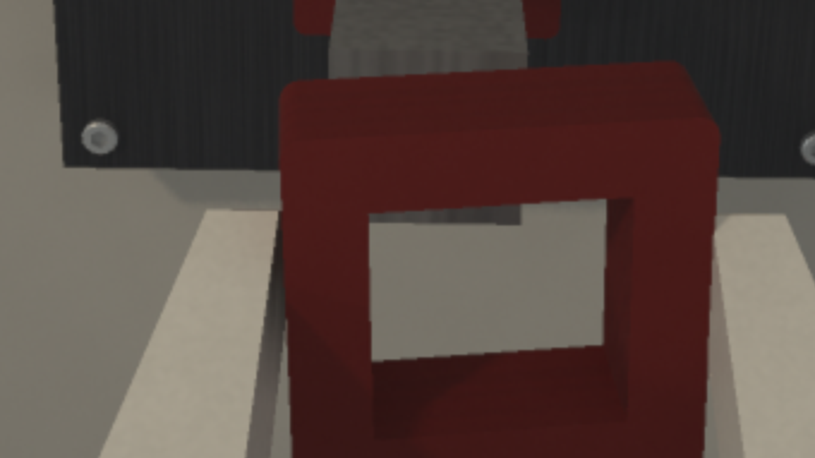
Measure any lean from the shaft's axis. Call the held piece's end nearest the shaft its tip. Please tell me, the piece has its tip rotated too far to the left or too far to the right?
Too far to the left.
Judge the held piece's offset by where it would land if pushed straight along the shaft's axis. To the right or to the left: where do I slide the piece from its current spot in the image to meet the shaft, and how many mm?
To the left, 5 mm
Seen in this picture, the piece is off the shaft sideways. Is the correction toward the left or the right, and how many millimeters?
Toward the left, 5 mm
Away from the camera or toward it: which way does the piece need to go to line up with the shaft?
toward
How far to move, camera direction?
4 mm toward the camera.
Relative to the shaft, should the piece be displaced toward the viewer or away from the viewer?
Toward the viewer
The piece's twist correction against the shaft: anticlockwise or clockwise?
The twist correction is clockwise.
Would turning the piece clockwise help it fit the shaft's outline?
Yes.
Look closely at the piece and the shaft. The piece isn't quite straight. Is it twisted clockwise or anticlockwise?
anticlockwise
